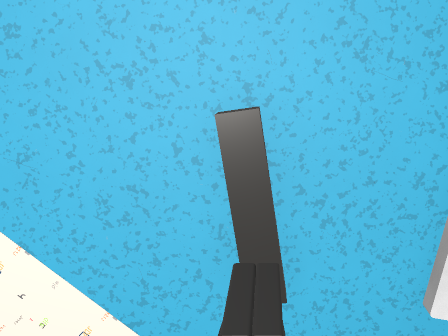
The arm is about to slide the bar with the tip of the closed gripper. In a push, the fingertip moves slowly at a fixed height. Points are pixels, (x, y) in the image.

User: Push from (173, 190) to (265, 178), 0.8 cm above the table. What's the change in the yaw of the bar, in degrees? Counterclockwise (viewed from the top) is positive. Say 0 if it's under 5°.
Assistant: -27
